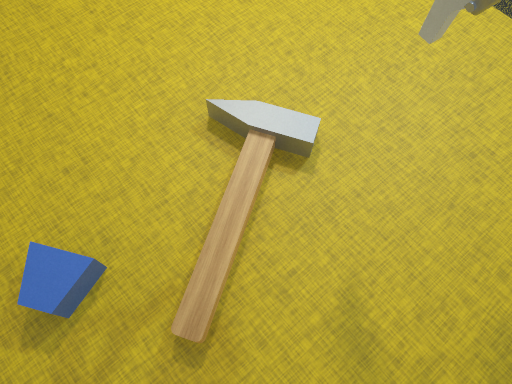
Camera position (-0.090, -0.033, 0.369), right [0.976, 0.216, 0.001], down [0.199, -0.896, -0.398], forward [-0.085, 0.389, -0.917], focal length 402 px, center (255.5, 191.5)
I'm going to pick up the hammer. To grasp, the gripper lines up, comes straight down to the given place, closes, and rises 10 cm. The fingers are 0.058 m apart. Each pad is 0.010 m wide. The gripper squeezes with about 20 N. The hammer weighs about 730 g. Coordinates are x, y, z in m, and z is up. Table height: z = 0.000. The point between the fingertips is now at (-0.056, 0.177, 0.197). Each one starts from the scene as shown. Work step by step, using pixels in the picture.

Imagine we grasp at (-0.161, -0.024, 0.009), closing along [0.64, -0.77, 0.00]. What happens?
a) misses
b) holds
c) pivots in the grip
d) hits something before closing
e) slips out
Open fingertips: (163, 303) and (189, 367)
Their height above the table: 0.009 m
Way in: clear.
The fingers overlap it by 0.014 m from their tips.
They meet a corner or a slope.
That's too steep for friction to hold.
Answer: e

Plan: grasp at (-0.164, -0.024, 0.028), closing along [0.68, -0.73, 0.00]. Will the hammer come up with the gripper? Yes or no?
Open fingertips: (153, 300) and (184, 366)
Their height above the table: 0.028 m
Way in: clear.
Between the pads: nothing. They close 0.005 m short of it.
Answer: No
